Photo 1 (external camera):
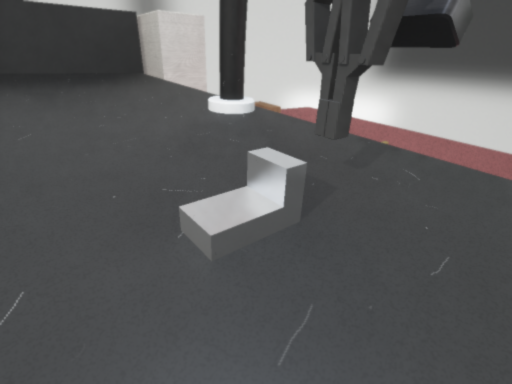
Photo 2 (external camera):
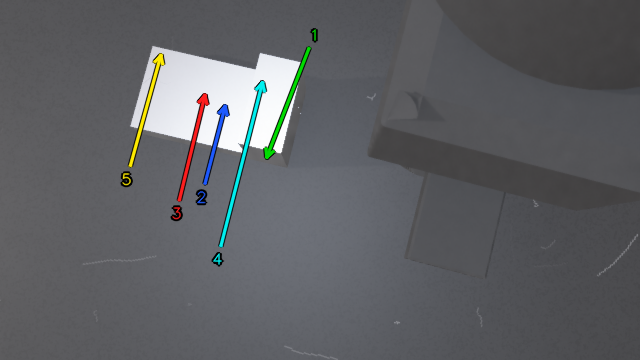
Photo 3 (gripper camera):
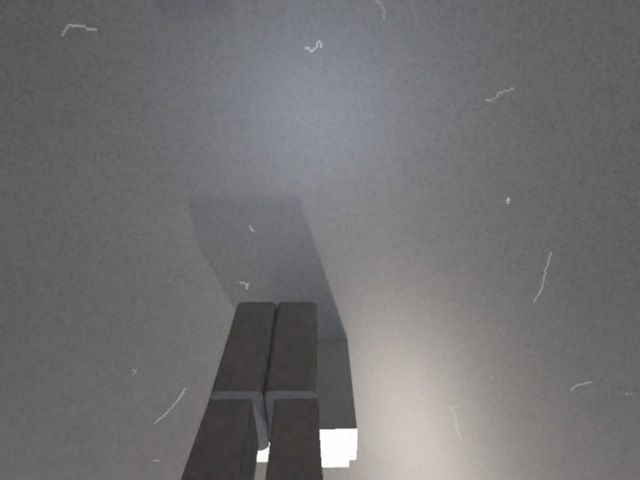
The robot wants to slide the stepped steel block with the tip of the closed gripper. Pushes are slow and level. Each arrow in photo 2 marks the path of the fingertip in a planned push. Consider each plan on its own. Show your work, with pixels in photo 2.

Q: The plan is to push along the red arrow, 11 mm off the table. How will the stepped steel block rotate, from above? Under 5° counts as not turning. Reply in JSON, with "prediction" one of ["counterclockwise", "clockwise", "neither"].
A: Center of mass: (234, 108)
Path: (179, 200) to (204, 95)
Looking along the push, its line passes 15 mm left of the center of mass.
Pushing on the left turns it clockwise.
Answer: {"prediction": "clockwise"}

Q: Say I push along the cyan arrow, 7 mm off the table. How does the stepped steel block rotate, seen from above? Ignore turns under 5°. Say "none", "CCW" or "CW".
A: Center of mass: (234, 108)
Path: (220, 245) to (262, 82)
Looking along the push, its line passes 8 mm right of the center of mass.
Pushing on the right turns it counterclockwise.
Answer: CCW
